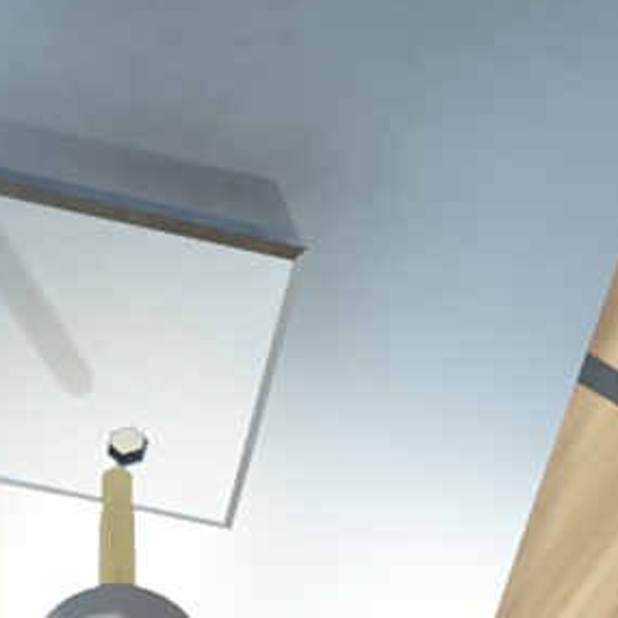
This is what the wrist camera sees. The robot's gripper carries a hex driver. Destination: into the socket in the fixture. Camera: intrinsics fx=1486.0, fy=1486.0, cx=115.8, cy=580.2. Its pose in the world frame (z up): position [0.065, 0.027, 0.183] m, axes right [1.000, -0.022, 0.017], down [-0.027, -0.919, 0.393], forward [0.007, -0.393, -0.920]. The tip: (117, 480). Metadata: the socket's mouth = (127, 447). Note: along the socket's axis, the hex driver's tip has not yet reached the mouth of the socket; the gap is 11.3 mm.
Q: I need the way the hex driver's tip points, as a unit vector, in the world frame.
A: [0.02, 0.06, -1.00]
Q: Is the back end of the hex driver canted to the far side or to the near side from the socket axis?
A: far side
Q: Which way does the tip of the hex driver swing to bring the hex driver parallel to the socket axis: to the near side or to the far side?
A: far side
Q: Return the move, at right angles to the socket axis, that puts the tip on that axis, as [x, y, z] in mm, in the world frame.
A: [1.5, 0.1, 0.0]
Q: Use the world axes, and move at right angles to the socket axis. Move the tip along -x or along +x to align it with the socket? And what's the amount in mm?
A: 1.5 mm +x
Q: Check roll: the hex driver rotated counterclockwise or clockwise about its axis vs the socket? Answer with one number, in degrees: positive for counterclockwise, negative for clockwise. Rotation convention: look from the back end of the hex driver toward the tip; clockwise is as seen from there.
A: 13
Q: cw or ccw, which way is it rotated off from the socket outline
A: ccw
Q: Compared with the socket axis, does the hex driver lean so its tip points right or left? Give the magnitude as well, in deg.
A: 1° right
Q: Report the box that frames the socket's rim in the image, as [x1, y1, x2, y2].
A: [108, 429, 146, 465]
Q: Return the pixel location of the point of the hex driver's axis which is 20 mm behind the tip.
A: (117, 558)
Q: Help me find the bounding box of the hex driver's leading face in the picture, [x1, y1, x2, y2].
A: [101, 464, 132, 495]
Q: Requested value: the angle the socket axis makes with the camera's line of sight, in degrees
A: 18
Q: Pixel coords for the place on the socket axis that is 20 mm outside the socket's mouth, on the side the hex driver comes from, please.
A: (132, 505)
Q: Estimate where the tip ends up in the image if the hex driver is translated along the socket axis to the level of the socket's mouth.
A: (115, 448)
